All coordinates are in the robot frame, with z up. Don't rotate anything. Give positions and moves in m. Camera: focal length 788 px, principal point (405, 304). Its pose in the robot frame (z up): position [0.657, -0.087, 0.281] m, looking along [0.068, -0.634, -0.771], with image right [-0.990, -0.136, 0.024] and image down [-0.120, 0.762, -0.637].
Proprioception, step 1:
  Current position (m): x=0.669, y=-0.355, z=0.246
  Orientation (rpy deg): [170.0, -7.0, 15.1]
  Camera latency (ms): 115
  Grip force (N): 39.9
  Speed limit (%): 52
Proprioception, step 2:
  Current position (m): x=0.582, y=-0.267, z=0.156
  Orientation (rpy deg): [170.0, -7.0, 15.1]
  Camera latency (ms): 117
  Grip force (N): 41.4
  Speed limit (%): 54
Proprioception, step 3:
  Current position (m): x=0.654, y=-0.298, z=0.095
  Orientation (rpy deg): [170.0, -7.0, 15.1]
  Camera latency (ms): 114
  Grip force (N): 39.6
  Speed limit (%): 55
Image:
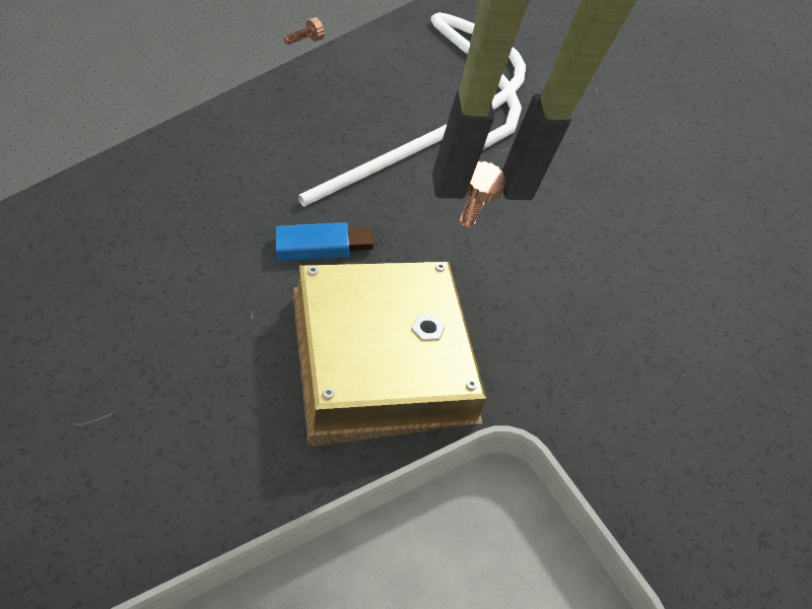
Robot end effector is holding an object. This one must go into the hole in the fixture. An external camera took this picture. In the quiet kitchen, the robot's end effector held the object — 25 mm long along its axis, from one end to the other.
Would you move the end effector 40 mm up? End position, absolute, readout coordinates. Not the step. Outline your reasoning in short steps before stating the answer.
Now at x=0.654, y=-0.298, z=0.095
Move by x=0.000, y=0.000, z=0.040
x: 0.654 + 0.000 = 0.654
y: -0.298 + 0.000 = -0.298
z: 0.095 + 0.040 = 0.135
Answer: x=0.654, y=-0.298, z=0.135

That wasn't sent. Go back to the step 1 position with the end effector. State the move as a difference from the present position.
x=0.015, y=-0.057, z=0.151
